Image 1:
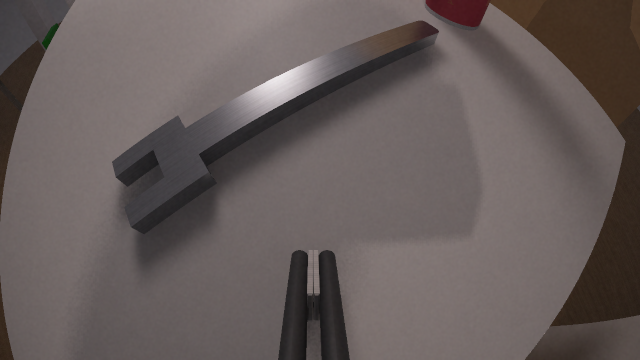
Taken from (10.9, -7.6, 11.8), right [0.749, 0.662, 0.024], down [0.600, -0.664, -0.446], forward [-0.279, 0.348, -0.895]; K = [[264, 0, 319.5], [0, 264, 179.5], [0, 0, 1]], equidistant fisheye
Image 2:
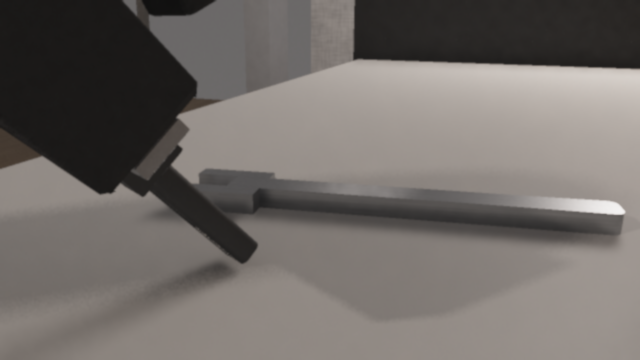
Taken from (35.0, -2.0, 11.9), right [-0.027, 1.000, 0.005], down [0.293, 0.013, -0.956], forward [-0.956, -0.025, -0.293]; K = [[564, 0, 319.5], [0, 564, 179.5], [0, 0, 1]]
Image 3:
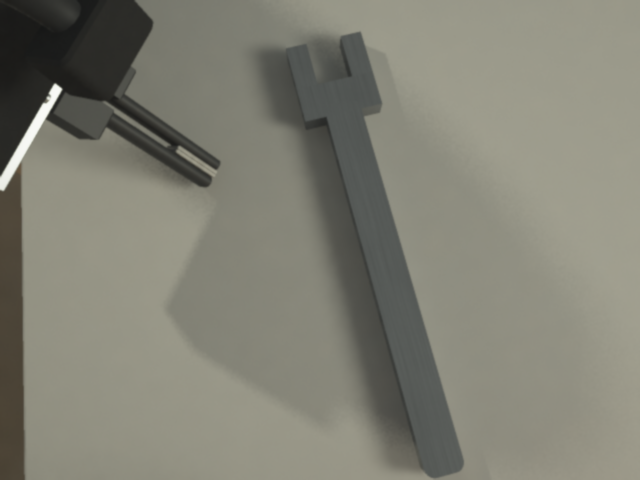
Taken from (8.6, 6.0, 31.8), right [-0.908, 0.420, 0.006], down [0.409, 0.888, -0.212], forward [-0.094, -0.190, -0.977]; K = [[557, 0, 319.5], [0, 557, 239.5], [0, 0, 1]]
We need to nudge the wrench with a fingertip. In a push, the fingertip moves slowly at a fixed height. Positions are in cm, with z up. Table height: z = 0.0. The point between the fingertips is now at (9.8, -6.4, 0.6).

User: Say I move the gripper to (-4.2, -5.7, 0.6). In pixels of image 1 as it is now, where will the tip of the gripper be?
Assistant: (165, 98)

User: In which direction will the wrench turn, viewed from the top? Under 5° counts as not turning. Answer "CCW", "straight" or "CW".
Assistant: CW

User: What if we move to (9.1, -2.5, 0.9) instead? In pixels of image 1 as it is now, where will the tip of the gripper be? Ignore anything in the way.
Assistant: (357, 188)

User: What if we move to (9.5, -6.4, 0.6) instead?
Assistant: (307, 257)
